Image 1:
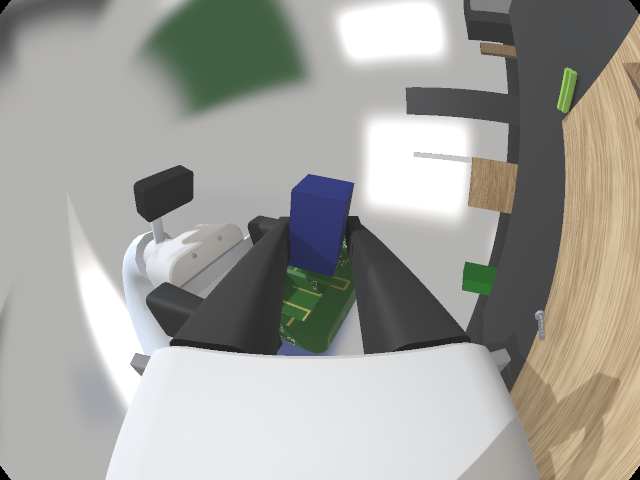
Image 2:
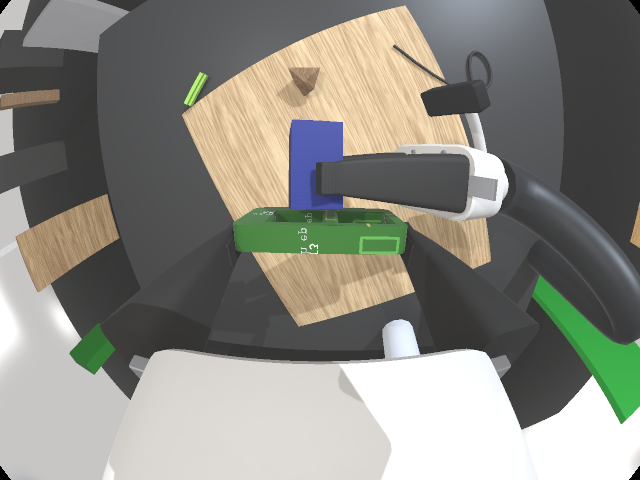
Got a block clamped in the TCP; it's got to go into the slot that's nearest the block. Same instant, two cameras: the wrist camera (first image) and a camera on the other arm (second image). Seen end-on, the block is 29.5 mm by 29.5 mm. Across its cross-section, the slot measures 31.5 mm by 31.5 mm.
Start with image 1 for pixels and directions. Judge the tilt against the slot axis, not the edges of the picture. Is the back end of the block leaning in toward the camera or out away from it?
toward

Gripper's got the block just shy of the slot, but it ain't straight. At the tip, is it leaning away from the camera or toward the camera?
Away

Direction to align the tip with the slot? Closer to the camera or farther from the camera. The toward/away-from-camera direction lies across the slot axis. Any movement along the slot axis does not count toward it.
Farther

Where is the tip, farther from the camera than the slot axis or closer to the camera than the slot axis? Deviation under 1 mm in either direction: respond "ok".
Closer

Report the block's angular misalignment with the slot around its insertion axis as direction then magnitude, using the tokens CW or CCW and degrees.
CCW 11.6

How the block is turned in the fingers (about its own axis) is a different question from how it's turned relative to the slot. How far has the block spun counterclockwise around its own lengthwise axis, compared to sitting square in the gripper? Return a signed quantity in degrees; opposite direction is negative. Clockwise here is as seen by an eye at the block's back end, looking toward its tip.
-15.6

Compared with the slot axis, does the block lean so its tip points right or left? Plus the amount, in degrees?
Left, 6.5°
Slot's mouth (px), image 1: x=323, y=256
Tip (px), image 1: x=316, y=258
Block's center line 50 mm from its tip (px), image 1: x=325, y=188
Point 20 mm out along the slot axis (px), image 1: x=323, y=232
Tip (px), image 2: x=313, y=208
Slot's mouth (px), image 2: x=297, y=215
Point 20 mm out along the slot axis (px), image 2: x=297, y=184
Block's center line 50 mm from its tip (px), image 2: x=314, y=129
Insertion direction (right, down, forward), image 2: [-0.01, 0.95, 0.30]
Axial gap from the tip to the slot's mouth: 4.9 mm
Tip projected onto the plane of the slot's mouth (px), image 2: x=313, y=216
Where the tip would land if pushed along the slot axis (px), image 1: x=316, y=263

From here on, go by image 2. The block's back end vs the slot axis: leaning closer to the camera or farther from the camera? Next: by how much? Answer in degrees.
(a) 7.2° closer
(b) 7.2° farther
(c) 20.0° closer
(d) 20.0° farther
b
